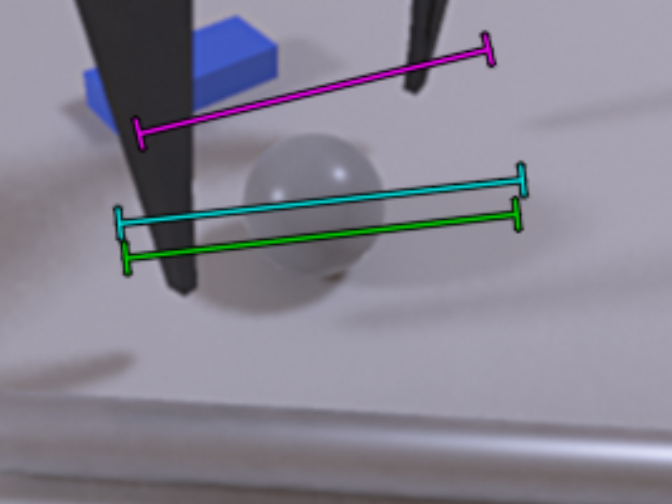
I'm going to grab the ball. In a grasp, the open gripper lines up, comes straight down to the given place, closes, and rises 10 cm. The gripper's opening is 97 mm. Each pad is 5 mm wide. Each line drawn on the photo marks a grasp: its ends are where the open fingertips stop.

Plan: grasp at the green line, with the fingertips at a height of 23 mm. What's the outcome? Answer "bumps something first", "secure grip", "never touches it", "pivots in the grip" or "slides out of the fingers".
slides out of the fingers
